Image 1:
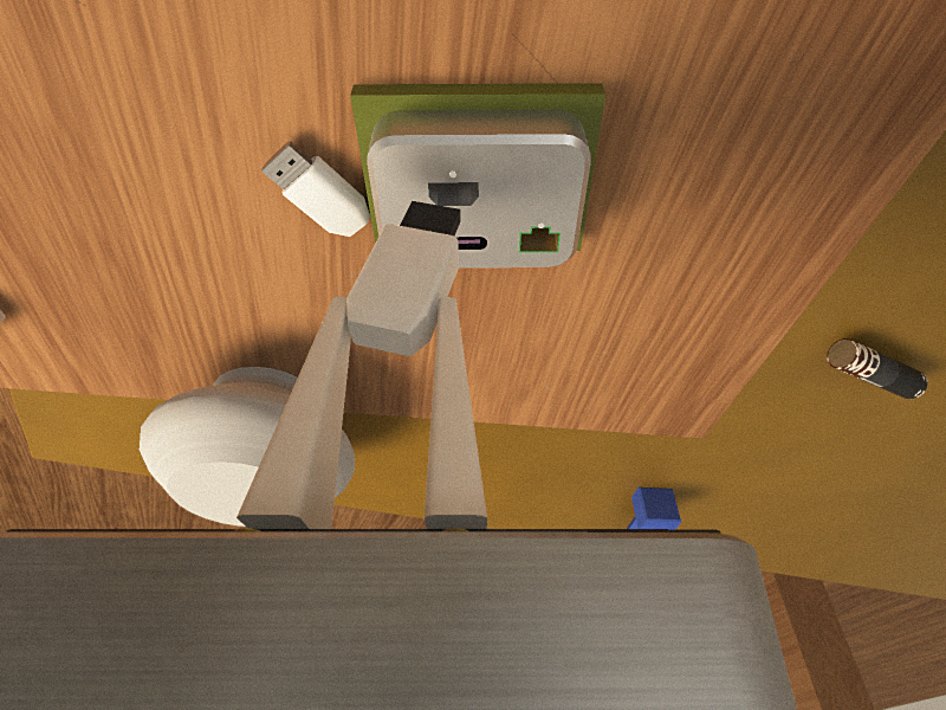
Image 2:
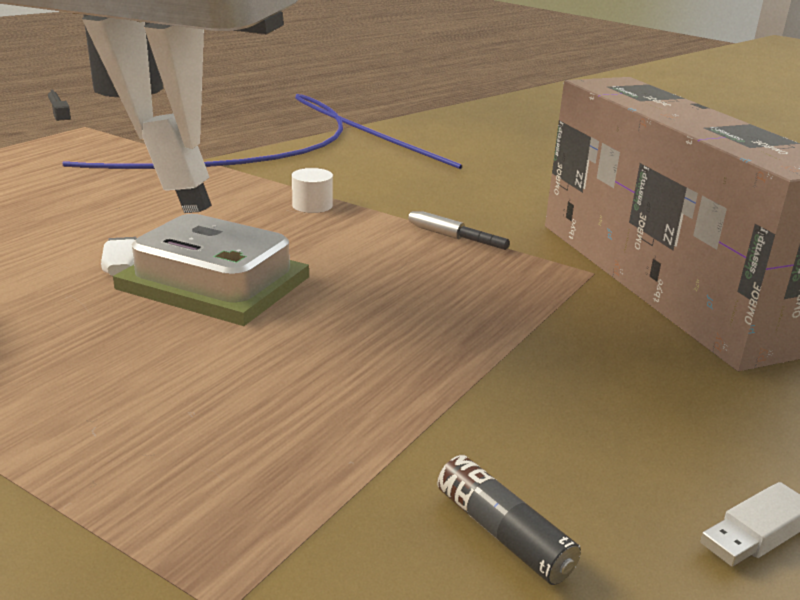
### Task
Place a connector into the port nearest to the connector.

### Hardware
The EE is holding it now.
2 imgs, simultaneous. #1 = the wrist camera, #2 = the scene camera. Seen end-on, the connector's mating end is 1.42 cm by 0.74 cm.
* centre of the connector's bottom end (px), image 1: (437, 214)
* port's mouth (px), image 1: (453, 194)
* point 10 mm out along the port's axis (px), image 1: (453, 214)
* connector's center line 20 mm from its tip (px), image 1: (415, 263)
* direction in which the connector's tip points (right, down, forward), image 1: [0.25, -0.78, 0.57]
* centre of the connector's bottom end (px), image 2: (196, 209)
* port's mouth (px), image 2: (205, 231)
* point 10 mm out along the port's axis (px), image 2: (204, 212)
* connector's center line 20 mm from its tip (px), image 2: (181, 171)
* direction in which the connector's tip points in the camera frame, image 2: [0.25, 0.87, 0.43]
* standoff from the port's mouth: 10.2 mm
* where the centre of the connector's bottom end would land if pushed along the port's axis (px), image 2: (198, 229)
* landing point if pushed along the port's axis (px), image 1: (438, 194)
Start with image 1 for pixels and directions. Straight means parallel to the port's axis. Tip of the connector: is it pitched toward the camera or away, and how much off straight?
Toward, 7°
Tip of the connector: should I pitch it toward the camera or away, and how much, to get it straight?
Away, 7°
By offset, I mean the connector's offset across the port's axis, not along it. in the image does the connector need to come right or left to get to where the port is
right
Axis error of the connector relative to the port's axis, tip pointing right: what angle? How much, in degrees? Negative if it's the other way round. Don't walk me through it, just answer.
15
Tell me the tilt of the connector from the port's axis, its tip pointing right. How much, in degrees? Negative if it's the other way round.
15
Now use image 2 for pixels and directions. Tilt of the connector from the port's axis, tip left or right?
right
